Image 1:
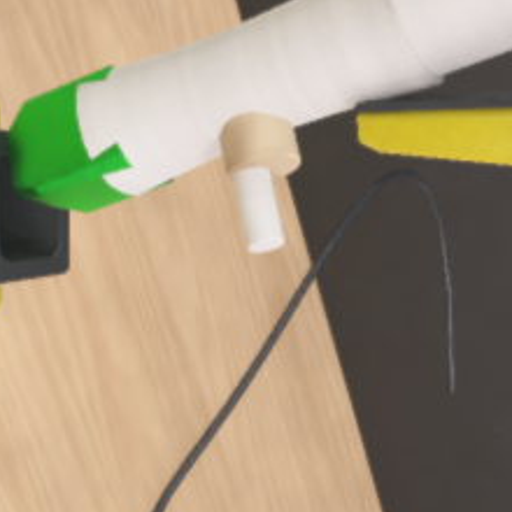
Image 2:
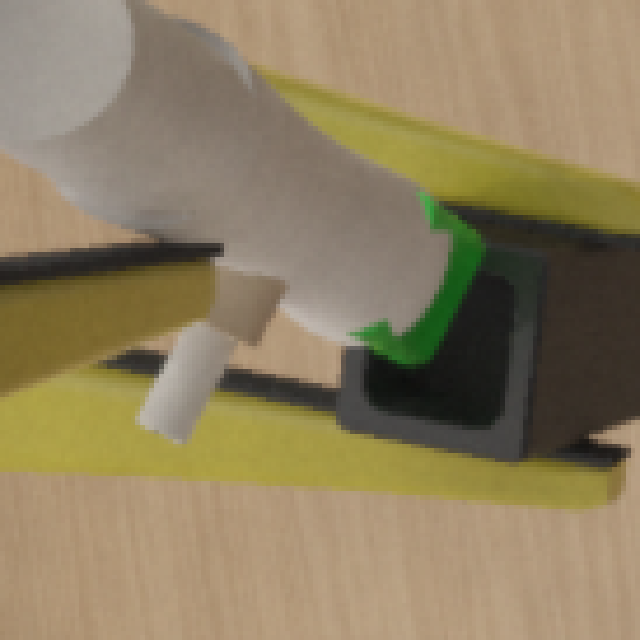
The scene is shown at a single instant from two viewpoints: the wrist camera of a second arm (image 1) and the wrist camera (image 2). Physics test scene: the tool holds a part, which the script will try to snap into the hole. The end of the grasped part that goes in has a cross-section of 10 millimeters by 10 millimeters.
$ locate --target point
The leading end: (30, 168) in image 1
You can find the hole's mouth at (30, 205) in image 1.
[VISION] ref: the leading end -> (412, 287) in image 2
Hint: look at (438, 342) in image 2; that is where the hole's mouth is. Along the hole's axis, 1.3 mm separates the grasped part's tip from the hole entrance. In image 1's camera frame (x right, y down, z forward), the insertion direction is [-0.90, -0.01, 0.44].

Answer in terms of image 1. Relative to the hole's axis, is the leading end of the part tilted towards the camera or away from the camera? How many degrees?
towards, 2°
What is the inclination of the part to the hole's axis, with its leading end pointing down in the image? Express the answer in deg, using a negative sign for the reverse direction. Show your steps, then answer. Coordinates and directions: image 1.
Leading end at (30, 168)
30 mm back along its center line: (307, 59)
If it were straight, that would be at (319, 164)
The difference has a component of 106.1 px up in the image
At about 11.5 px/mm, that's 106.1 / 11.5 = 9.2 mm
Its tail end leans asin(9.2 / 30) = 18° that way, so its leading end points down in the image
Answer: 18
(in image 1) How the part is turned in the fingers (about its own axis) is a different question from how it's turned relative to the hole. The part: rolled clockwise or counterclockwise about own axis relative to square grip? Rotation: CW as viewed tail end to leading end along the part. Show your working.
Across its leading end, its midline runs from (26, 136) to (35, 200)
Square in the fingers, that would run from (18, 135) to (43, 200)
So it's rolled about 23° clockwise
Answer: clockwise
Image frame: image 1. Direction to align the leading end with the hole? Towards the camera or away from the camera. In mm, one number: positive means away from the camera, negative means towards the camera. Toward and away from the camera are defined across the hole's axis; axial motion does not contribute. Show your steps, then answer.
Image 1: leading end at (30, 168), hole at (30, 205)
Image 2: leading end at (412, 287), hole at (438, 342)
Let g be the gap along the axis, d the offset away from image 1's camera, and s the offset downward in image 1
s ≈ -3.6 mm
In image 1 it looks 0.0 mm out along the axis: 0.82 g + 0.57 d + 0.01 s = 0.0
In image 2 it looks 0.9 mm out along the axis: 0.44 g - 0.83 d + 0.34 s = 0.9
Solving: g = 1.3 mm, d = -1.9 mm
Answer: 1.9
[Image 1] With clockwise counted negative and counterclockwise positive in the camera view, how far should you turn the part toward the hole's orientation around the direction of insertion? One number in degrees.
+14°
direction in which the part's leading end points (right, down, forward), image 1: [-0.87, 0.30, 0.39]
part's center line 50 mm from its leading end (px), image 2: (57, 63)
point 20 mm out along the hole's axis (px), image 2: (295, 376)
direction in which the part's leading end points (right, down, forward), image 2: [0.25, 0.31, 0.92]
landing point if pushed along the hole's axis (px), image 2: (421, 285)
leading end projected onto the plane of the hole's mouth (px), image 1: (19, 168)
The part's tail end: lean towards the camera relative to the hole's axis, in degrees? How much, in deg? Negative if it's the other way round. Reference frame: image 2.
8
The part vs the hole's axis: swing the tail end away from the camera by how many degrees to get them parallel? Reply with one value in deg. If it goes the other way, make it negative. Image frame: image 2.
8
